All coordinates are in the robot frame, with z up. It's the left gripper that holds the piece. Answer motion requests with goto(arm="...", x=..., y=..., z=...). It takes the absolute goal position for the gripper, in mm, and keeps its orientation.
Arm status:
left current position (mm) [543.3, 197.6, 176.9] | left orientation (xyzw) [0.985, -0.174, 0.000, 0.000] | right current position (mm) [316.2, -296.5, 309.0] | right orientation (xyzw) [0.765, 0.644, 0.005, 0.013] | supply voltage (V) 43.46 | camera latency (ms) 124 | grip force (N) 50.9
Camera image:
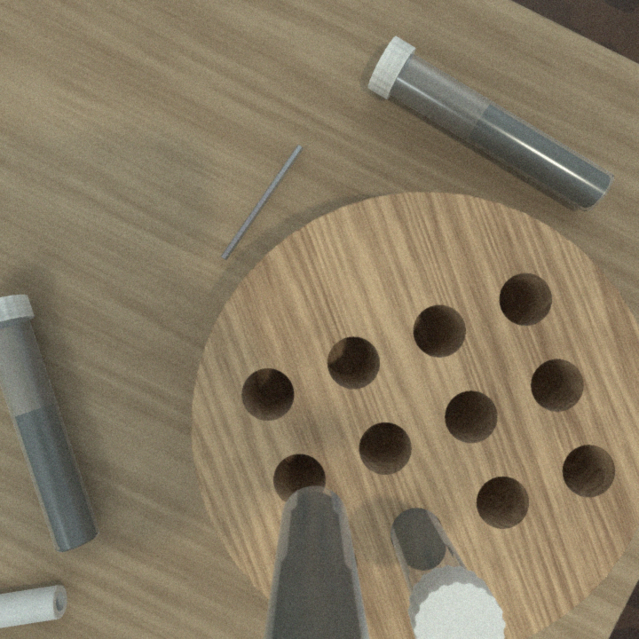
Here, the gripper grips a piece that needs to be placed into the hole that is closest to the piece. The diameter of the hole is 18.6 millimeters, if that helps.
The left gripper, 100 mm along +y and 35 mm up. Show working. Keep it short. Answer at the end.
Now at [543.3, 197.6, 176.9]
Move by [0.0, 100.0, 35.0]
x: 543.3 + 0.0 = 543.3
y: 197.6 + 100.0 = 297.6
z: 176.9 + 35.0 = 211.9
Final answer: goto(arm="left", x=543.3, y=297.6, z=211.9)
